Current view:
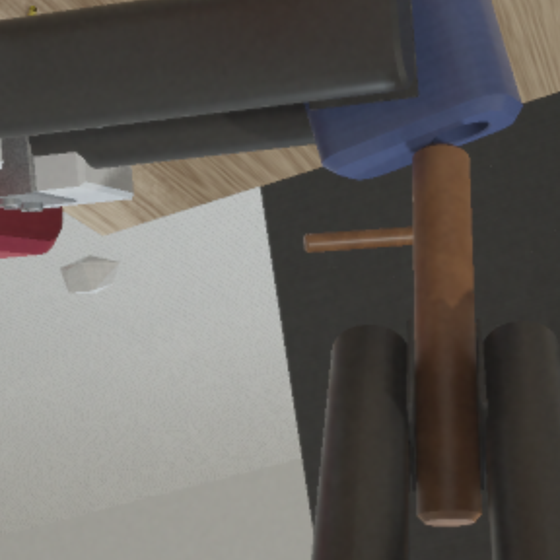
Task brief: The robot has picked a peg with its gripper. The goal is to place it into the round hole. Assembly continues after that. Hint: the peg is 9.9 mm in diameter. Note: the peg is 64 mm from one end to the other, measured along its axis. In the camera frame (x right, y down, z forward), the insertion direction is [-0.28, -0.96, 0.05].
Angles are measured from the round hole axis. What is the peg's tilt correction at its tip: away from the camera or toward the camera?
The tip needs 16.8° toward the camera.

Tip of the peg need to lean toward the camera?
Yes

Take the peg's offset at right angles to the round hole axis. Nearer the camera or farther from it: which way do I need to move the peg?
Nearer the camera.

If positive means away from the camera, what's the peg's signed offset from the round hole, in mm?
+2.8 mm

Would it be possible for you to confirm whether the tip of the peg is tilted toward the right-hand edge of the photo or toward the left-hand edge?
It is tilted toward the right-hand edge.

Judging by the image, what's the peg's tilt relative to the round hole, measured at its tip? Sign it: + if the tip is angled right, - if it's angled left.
13.0°

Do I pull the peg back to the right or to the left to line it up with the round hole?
right

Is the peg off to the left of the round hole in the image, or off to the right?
It's off to the left.
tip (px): [440, 153]
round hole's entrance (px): [461, 134]
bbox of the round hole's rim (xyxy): [432, 122, 489, 145]
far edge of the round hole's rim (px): [462, 141]
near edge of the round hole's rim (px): [459, 126]
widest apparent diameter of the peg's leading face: 44 px
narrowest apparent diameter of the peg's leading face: 22 px
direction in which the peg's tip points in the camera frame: [-0.02, -0.95, 0.31]
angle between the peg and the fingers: 29.7°
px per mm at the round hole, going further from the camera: 1.4
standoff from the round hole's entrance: 1.5 mm
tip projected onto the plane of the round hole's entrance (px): [438, 145]
